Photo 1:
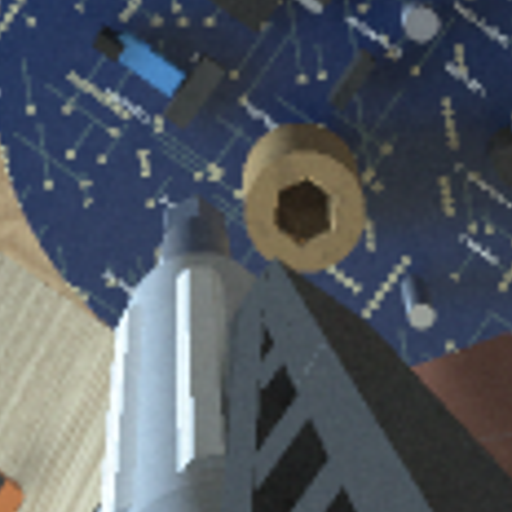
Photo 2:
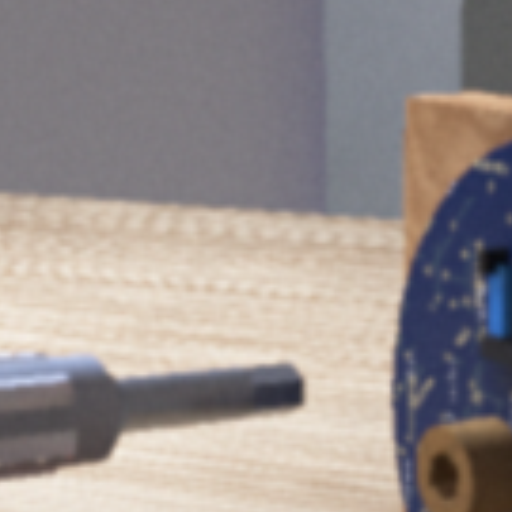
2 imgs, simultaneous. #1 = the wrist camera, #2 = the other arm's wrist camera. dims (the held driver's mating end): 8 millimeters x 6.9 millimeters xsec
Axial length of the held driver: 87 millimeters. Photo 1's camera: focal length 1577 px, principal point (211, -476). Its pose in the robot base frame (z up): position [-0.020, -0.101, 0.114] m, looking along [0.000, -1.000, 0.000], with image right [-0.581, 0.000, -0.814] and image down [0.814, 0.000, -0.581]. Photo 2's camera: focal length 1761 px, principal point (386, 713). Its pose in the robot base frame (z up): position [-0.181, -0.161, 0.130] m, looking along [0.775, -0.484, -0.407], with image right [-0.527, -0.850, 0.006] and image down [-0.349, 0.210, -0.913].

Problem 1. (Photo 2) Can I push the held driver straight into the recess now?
No. Swing the held driver's tail end 9° away from the viewer, pivoting on its tip. Shift the held driver 1.7 cm toward the bottom of the picture and 0.5 cm away from the viewer. Then push it straight in.
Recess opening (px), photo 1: (305, 212)
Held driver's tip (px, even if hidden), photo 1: (193, 227)
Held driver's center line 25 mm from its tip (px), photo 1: (197, 299)
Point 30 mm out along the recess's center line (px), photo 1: (320, 324)
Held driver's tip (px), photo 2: (293, 387)
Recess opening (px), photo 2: (443, 476)
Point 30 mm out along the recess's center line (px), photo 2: (280, 505)
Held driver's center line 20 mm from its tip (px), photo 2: (182, 399)
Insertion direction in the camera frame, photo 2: [0.85, -0.21, 0.48]
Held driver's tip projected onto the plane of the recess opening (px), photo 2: (444, 367)
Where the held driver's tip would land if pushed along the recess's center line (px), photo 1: (196, 138)
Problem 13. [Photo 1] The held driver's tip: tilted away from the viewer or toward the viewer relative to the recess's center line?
Away
